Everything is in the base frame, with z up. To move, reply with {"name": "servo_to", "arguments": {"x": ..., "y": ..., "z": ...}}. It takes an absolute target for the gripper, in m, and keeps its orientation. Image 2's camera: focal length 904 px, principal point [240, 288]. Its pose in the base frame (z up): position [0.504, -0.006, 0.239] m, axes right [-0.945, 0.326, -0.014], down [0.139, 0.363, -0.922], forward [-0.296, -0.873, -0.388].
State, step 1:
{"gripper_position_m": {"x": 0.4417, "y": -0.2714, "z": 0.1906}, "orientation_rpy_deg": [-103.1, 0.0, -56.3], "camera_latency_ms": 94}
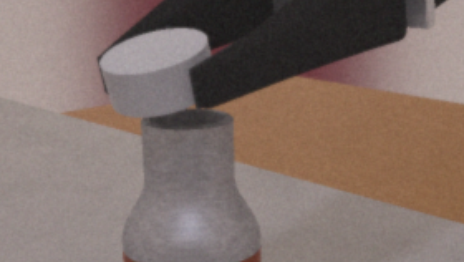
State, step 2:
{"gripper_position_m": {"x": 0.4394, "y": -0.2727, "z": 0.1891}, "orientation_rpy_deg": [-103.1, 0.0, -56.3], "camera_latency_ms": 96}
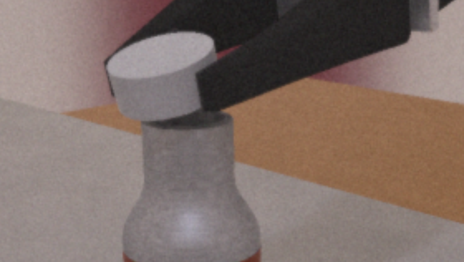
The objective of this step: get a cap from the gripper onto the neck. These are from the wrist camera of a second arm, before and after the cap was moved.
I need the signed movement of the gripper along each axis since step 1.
{"x": -0.0023, "y": -0.0013, "z": -0.0015}
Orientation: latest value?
[-103.1, 0.0, -56.3]
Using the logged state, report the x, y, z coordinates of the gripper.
{"x": 0.4394, "y": -0.2727, "z": 0.1891}
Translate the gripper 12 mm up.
{"name": "servo_to", "arguments": {"x": 0.4394, "y": -0.2727, "z": 0.2011}}
